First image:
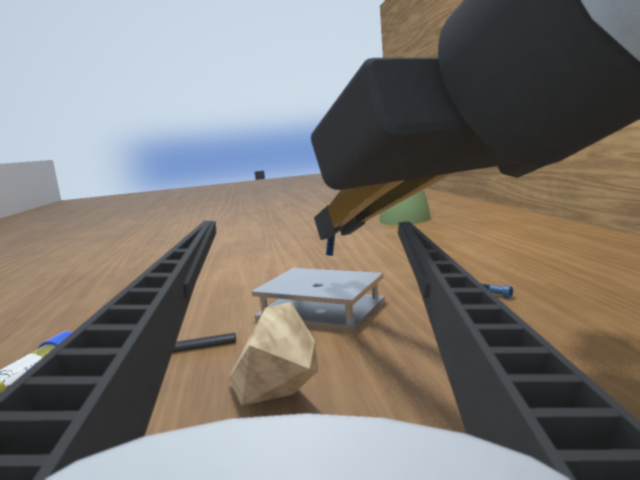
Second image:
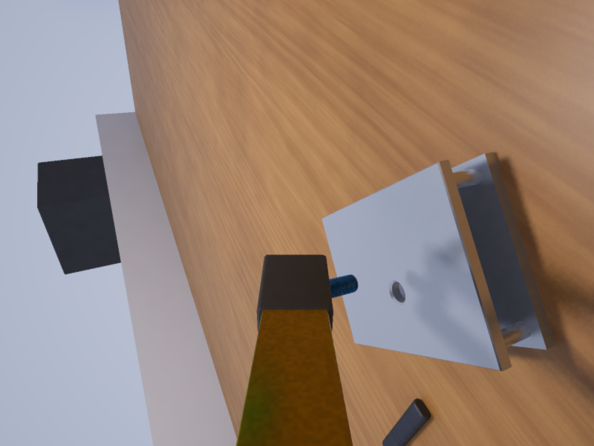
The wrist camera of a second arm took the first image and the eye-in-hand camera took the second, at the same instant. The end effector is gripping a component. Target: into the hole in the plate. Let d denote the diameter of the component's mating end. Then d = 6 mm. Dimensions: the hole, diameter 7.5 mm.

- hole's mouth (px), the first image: (318, 284)
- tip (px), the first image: (329, 255)
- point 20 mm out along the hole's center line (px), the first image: (315, 258)
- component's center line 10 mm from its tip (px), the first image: (330, 241)
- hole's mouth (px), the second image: (396, 292)
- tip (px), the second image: (352, 283)
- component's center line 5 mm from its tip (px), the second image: (340, 286)
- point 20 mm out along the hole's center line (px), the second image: (349, 308)
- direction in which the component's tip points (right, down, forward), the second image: [0.83, -0.10, 0.54]
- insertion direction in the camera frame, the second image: [0.90, -0.19, 0.39]
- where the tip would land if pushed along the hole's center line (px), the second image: (402, 268)
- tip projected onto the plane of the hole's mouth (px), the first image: (331, 281)
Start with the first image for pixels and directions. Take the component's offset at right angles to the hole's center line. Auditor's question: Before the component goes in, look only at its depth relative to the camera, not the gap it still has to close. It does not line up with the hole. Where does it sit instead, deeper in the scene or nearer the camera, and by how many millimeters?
Deeper in the scene, 4 mm
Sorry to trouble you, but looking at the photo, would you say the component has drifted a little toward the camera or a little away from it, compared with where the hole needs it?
away
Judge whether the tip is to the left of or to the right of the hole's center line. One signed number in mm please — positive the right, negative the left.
10
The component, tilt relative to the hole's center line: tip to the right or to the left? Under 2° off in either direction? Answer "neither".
left
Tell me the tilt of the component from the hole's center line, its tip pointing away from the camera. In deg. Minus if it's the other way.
2
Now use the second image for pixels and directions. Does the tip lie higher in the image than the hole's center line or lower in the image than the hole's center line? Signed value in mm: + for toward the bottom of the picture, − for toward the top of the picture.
-7
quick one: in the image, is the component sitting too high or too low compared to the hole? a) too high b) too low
a
